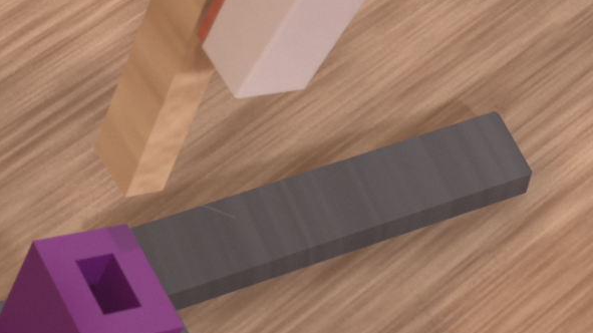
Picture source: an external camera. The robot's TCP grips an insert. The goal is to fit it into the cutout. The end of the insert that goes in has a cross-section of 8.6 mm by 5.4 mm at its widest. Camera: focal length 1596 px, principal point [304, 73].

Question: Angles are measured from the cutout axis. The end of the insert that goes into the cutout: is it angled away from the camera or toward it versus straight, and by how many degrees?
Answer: Toward the camera, 2.1°
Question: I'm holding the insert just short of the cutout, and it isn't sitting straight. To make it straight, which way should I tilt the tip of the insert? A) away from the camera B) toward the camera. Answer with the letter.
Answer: A
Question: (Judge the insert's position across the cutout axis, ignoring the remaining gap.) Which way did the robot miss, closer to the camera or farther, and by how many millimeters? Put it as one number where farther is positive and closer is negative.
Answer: +4 mm
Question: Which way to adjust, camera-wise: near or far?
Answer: Near.
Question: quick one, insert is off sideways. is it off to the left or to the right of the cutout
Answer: to the left
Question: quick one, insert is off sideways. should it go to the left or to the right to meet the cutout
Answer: to the right
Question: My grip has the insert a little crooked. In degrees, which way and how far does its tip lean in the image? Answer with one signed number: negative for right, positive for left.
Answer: -3.0°
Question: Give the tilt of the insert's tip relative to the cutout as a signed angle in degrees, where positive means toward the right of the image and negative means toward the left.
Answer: +3.0°
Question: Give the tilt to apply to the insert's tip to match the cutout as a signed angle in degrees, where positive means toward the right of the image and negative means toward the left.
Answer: -3.0°
